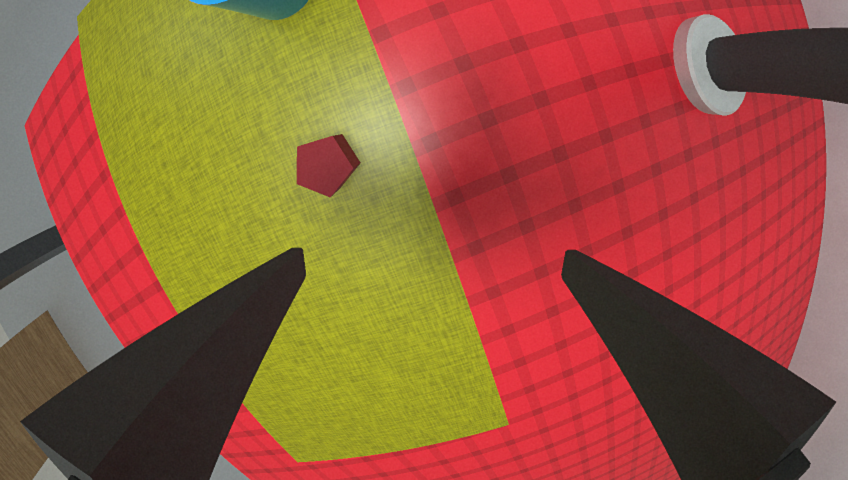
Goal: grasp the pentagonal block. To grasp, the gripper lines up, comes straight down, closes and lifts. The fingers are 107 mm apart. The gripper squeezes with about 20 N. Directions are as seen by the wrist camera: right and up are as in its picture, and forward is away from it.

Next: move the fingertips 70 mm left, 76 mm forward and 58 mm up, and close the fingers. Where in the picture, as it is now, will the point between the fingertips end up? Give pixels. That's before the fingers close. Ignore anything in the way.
(324, 164)

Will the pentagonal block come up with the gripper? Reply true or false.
true

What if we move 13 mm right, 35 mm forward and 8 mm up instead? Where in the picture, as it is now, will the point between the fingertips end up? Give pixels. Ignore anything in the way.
(459, 242)

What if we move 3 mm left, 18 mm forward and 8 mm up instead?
(428, 243)

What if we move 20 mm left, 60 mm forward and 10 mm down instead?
(397, 272)

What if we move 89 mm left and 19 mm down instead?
(235, 304)

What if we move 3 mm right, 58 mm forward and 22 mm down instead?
(437, 294)

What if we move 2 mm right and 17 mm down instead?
(440, 305)

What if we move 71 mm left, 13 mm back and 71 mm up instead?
(264, 91)

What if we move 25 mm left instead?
(374, 263)
